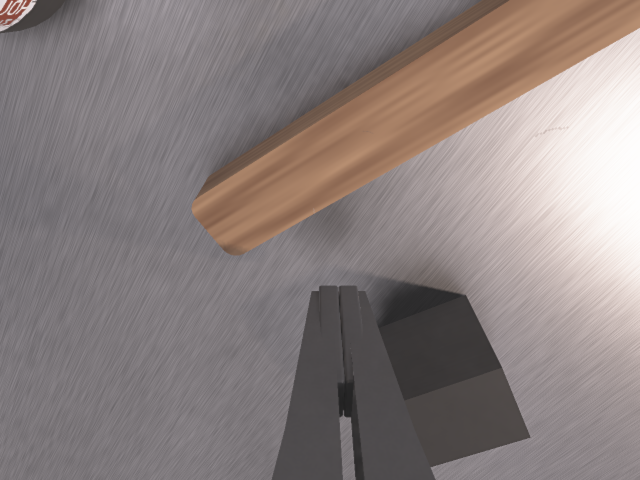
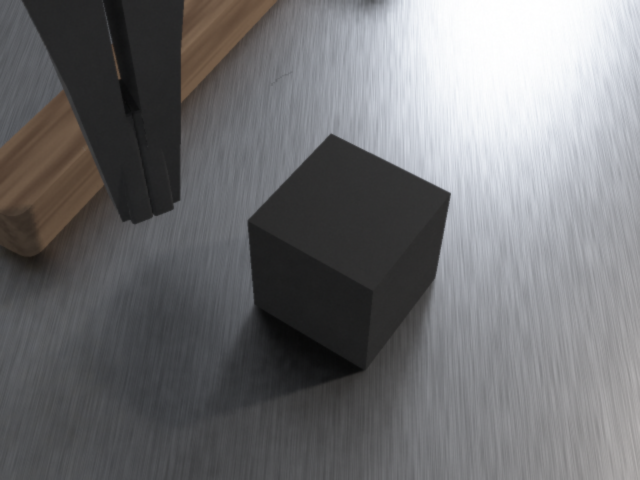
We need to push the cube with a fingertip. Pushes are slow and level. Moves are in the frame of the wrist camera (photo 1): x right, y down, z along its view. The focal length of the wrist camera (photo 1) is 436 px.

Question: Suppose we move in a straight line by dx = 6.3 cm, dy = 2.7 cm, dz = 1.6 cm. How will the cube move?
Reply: It slides, and turns clockwise by about 40° (seen from above).

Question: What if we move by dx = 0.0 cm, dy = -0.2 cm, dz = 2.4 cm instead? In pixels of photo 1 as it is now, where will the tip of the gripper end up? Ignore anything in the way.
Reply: [335, 287]
